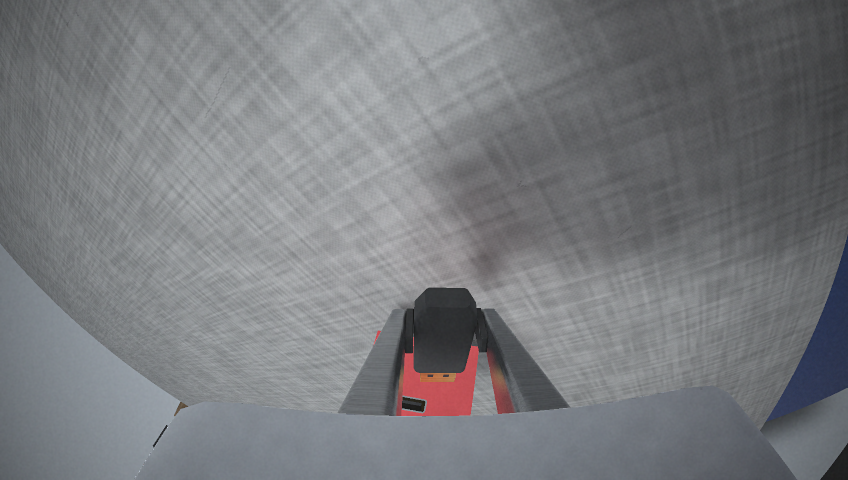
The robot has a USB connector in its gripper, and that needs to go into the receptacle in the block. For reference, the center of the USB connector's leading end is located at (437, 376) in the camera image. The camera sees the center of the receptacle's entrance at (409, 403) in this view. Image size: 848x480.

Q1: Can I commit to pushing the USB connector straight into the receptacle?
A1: No. Roll the USB connector 10° clockwise, as seen from its back end. Move the USB connector 10 mm to the left. Then guide it straight in.
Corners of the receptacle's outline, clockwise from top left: (396, 395), (425, 401), (423, 412), (393, 406)
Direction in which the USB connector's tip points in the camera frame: [-0.03, 0.72, 0.69]
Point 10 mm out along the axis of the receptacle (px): (409, 395)
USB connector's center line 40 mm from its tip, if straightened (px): (443, 313)
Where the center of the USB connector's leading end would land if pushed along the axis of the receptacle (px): (434, 404)
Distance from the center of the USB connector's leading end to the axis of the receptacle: 10 mm
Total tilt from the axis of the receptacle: 1°
